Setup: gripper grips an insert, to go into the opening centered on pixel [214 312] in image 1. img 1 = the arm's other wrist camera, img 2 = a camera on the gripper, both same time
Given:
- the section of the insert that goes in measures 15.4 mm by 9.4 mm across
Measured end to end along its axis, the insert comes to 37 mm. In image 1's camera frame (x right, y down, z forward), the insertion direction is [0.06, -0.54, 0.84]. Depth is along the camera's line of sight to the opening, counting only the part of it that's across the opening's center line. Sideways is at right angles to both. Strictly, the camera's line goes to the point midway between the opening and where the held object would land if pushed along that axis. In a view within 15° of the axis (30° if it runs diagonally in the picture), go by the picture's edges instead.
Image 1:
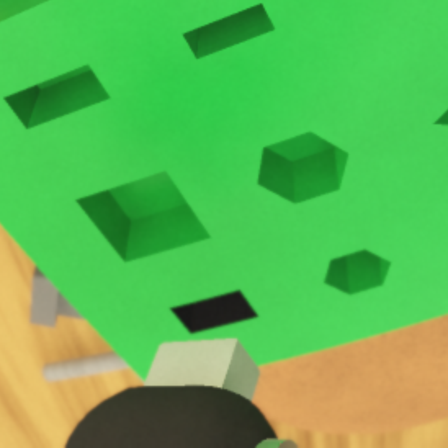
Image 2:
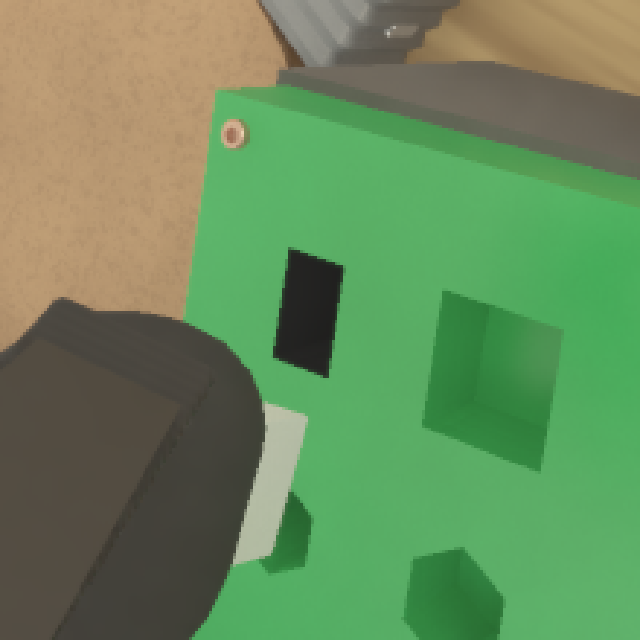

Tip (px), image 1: [211, 355]
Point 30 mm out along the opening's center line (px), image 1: [209, 436]
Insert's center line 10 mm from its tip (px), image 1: [194, 403]
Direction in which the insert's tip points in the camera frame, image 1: [0.30, -0.55, 0.78]
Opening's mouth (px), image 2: [308, 312]
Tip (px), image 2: [259, 472]
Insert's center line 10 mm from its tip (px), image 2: [198, 484]
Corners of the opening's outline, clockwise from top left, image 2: [289, 247], [345, 266], [327, 379], [272, 357]
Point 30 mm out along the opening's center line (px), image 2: [120, 369]
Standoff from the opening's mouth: 25 mm
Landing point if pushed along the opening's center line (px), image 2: [399, 409]
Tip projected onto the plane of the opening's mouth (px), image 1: [215, 251]
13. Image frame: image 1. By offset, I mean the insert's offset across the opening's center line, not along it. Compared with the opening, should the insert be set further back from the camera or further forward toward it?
Further back
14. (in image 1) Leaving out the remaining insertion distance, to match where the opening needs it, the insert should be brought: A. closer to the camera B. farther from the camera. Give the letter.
B
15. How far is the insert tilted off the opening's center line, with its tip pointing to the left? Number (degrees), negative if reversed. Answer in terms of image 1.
-14.0
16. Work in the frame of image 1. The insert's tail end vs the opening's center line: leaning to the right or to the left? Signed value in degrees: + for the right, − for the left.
-14.0
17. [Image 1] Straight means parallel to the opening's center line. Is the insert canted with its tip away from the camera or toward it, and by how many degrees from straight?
Tip toward the camera, 2.3°
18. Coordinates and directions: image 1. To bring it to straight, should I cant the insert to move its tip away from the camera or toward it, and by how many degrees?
Tip away from the camera, 2.3°
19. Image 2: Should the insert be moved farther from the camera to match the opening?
Yes
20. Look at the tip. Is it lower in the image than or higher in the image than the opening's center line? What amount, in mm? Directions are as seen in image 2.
17 mm lower
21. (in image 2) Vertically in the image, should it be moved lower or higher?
Higher
